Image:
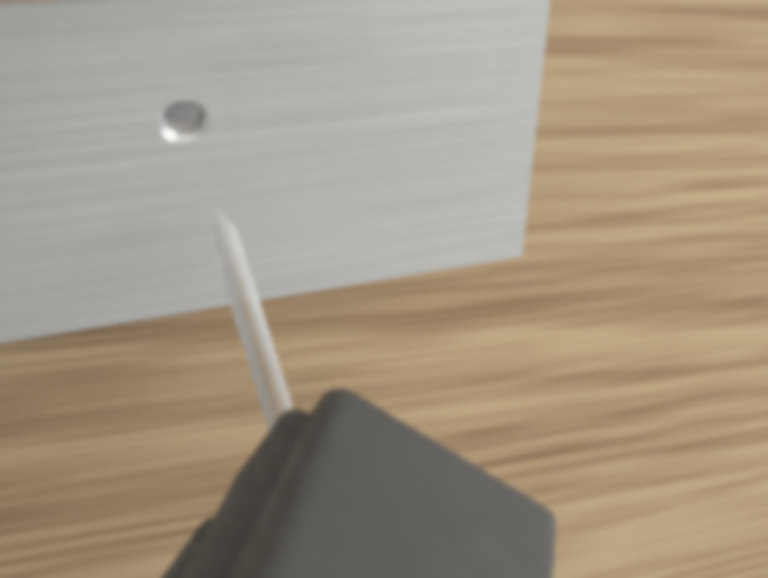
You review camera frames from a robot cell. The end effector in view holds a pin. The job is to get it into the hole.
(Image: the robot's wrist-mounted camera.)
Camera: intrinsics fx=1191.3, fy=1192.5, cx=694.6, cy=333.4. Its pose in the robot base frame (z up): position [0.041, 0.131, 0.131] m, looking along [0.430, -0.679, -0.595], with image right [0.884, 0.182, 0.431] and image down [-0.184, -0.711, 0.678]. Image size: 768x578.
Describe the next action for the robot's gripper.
It's lined up and straight, so push it straight in.
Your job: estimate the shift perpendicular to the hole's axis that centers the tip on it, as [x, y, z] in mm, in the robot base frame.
[-0.4, 0.3, 0.0]
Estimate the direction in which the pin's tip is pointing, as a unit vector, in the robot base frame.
[0.00, 0.00, -1.00]
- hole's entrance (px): (184, 121)
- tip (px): (216, 210)
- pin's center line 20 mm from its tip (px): (262, 360)
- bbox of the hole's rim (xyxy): [163, 104, 205, 137]
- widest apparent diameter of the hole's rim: 42 px
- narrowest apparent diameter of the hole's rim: 33 px
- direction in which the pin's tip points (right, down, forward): [-0.43, -0.68, 0.60]
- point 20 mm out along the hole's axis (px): (223, 249)
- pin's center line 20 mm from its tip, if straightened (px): (263, 360)
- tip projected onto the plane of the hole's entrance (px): (189, 123)
